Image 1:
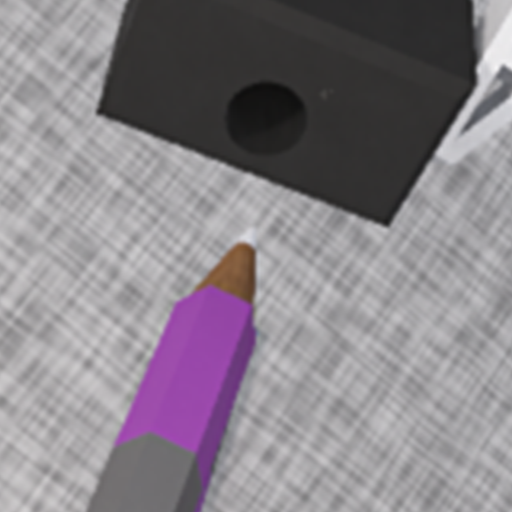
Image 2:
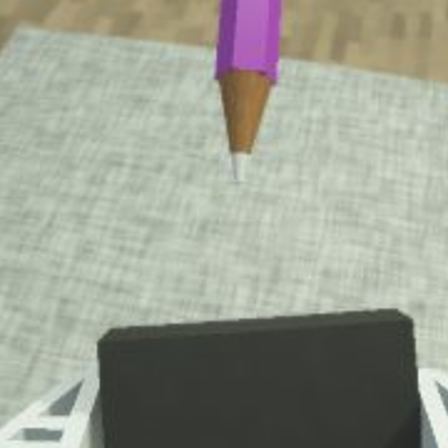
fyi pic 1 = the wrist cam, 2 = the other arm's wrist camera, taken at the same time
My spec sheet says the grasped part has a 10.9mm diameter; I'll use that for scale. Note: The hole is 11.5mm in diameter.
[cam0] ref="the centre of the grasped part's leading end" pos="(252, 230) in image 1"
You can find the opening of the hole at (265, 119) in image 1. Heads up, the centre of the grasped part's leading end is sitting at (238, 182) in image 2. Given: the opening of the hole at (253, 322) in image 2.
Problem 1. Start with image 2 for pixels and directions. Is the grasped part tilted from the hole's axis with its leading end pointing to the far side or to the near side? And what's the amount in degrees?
near side, 5 deg
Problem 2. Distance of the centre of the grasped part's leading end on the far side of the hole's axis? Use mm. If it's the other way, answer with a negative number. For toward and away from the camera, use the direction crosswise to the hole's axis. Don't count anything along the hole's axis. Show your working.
Image 2: leading end at (238, 182), hole at (253, 322)
Image 1: leading end at (252, 230), hole at (265, 119)
Let g be the gap along the axis, d the offset away from image 2's camera, and s the offset to the right in image 2
s ≈ -0.7 mm
In image 2 it looks 23.4 mm out along the axis: 1.0 g - 0.05 d = 23.4
In image 1 it looks 13.7 mm out along the axis: 0.52 g + 0.78 d - 0.35 s = 13.7
Solving: g = 23.5 mm, d = 1.6 mm
Answer: 1.6
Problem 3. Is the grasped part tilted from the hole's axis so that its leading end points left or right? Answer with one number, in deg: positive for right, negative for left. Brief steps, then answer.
Leading end at (238, 182)
30 mm back along its center line: (249, 24)
If it were straight, that would be at (226, 17)
The difference has a component of 23.1 px right
At about 5.66 px/mm, that's 23.1 / 5.66 = 4.1 mm
Its back end leans asin(4.1 / 30) = 8° that way, so its leading end points left
Answer: -8
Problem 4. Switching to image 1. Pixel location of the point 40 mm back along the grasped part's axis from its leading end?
(168, 443)
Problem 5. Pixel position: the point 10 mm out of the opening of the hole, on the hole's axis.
(261, 159)
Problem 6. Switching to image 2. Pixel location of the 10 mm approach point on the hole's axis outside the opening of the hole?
(248, 261)
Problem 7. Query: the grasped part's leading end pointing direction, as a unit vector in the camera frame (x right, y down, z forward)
[-0.06, 0.98, -0.19]
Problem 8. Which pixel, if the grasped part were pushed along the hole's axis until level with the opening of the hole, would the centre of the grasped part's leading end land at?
(248, 323)
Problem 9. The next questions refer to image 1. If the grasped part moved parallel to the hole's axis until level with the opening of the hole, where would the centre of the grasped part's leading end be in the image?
(264, 131)
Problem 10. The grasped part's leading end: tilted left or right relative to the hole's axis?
right
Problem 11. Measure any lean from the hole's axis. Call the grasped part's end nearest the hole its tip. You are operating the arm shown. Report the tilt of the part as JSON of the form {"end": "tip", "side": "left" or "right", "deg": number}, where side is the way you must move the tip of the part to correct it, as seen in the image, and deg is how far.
{"end": "tip", "side": "left", "deg": 9}
